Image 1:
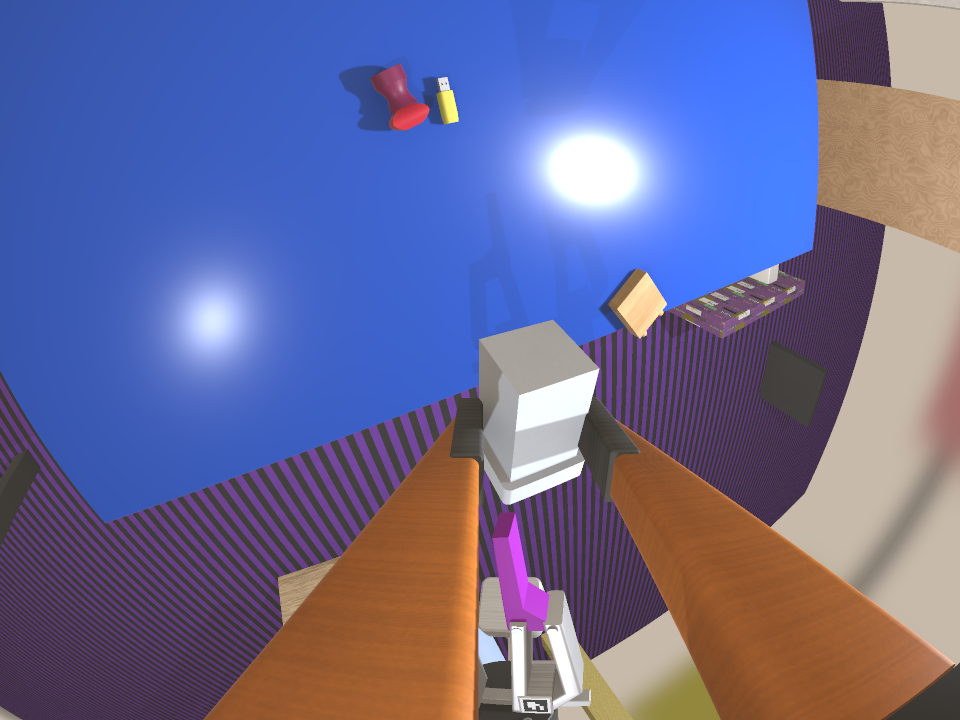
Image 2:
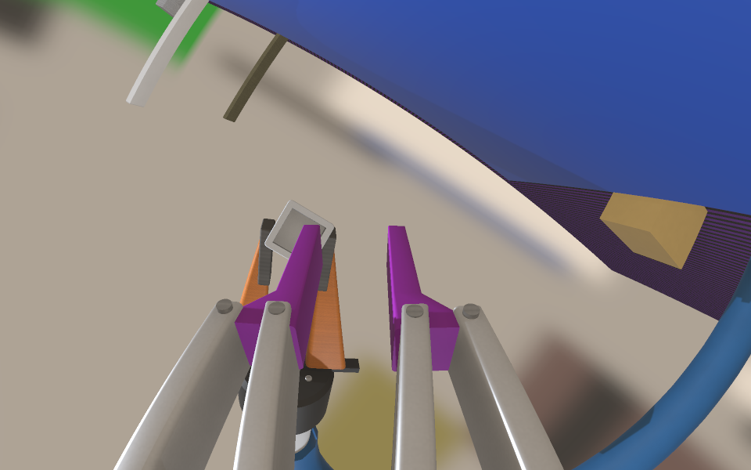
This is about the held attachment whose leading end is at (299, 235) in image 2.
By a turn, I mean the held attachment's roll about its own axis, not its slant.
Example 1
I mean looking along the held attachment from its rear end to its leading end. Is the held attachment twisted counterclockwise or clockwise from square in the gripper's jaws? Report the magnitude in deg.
Counterclockwise, 24°
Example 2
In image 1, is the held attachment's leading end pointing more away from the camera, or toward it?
Away
